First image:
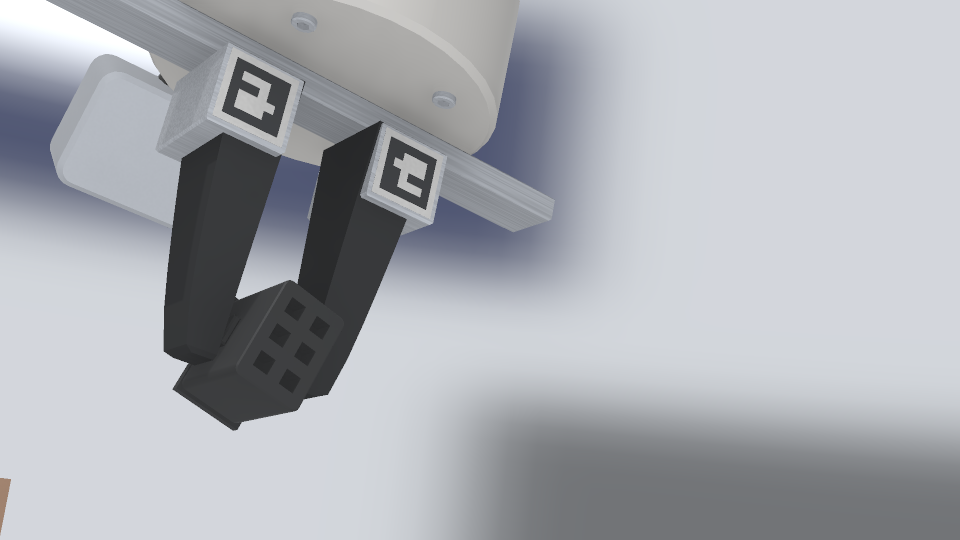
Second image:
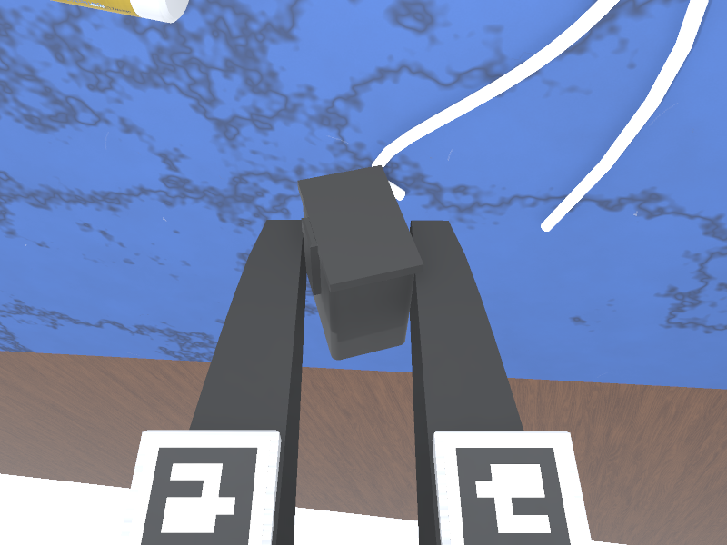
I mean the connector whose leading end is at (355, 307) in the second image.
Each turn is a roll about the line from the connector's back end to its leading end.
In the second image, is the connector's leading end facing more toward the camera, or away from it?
away
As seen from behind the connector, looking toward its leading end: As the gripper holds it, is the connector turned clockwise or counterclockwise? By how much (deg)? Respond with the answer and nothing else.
counterclockwise, 16.0 degrees
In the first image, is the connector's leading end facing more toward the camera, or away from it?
toward
